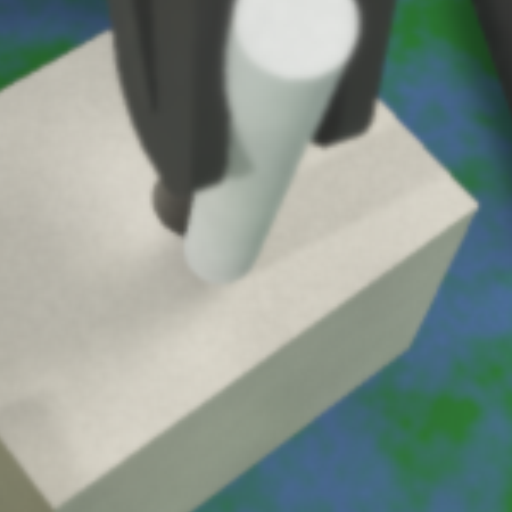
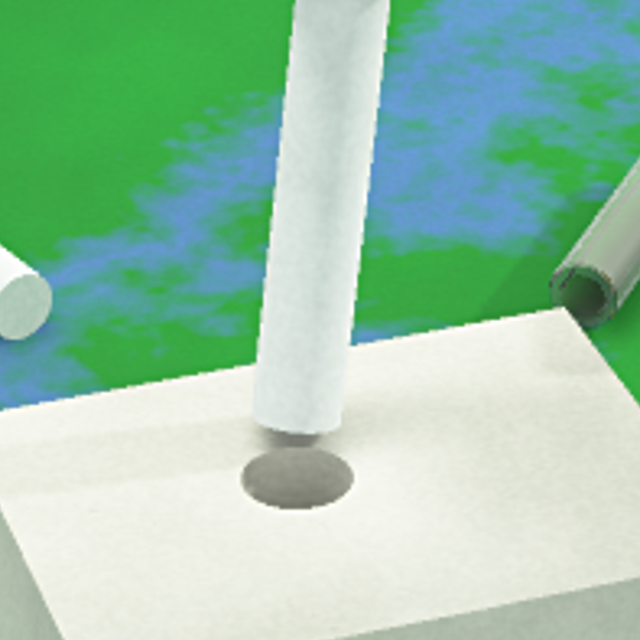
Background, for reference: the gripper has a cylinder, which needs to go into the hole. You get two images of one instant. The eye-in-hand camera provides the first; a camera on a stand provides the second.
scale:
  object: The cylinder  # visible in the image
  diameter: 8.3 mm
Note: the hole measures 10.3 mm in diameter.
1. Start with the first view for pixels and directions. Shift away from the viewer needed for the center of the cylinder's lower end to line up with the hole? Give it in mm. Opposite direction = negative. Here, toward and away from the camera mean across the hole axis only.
6.4
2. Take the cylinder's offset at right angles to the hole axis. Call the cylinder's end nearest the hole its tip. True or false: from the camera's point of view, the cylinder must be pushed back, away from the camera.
True
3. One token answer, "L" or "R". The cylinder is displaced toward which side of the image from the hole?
R
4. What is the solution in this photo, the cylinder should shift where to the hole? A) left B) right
A
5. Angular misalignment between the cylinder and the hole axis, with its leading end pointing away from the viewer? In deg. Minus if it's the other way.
16
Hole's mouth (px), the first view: x=196, y=199
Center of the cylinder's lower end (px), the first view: x=221, y=247
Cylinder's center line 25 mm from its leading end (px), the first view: x=239, y=193
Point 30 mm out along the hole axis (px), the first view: x=223, y=49
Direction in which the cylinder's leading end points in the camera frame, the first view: [-0.14, 0.27, 0.95]
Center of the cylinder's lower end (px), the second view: x=295, y=418
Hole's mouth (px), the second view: x=297, y=478
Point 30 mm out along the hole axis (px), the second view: x=293, y=180
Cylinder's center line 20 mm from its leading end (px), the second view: x=319, y=204
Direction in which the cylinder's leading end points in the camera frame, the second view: [-0.10, 0.91, 0.40]
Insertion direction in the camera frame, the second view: [0.02, 0.79, 0.62]
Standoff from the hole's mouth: 1.6 mm
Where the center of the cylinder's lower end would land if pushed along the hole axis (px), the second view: x=295, y=433
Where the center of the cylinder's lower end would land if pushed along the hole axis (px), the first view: x=220, y=254
